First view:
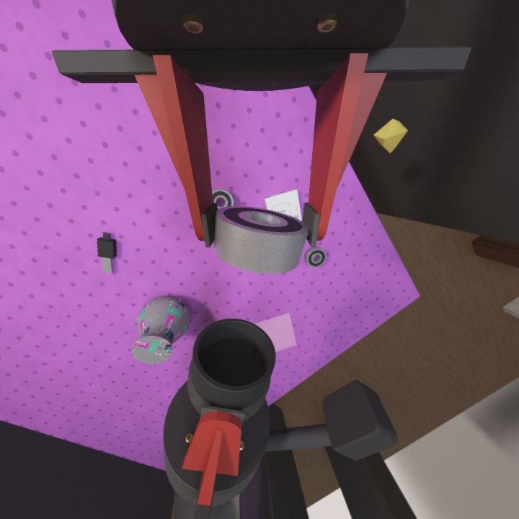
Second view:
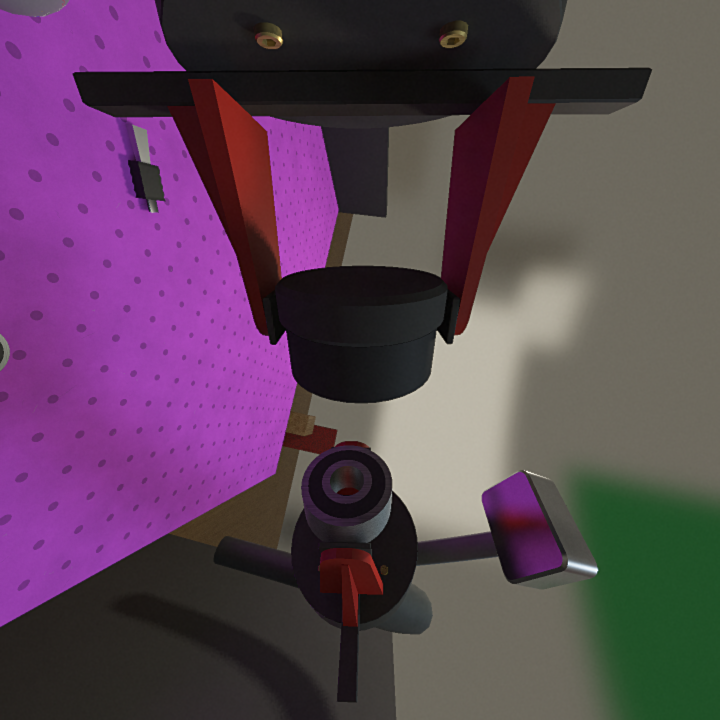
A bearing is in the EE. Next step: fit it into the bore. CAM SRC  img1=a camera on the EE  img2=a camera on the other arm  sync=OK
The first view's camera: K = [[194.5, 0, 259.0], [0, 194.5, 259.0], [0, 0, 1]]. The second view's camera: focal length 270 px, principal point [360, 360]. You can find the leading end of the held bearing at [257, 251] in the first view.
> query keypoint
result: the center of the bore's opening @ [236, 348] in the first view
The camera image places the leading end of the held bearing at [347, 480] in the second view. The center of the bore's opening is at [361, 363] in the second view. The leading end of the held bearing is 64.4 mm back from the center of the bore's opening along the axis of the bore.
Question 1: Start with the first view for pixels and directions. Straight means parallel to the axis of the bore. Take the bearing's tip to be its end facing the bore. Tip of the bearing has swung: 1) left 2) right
2

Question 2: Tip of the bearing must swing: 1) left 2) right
1

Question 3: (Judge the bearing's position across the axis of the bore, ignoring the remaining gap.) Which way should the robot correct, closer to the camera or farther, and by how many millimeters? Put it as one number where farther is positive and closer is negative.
-7.0 mm

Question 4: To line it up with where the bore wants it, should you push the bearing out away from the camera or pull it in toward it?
Pull in
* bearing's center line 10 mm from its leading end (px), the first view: [260, 232]
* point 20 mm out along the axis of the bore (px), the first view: [241, 324]
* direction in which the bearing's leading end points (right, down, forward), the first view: [-0.17, 0.88, 0.44]
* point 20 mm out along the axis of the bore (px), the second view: [361, 406]
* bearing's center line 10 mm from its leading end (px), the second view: [347, 493]
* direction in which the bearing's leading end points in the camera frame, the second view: [-0.01, -0.87, -0.49]
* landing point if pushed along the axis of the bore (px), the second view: [342, 363]
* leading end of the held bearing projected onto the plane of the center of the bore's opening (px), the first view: [237, 338]

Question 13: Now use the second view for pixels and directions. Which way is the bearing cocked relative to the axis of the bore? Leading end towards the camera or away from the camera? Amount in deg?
2° towards

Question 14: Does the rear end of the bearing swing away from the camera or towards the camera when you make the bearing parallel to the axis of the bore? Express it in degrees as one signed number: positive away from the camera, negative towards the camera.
-2
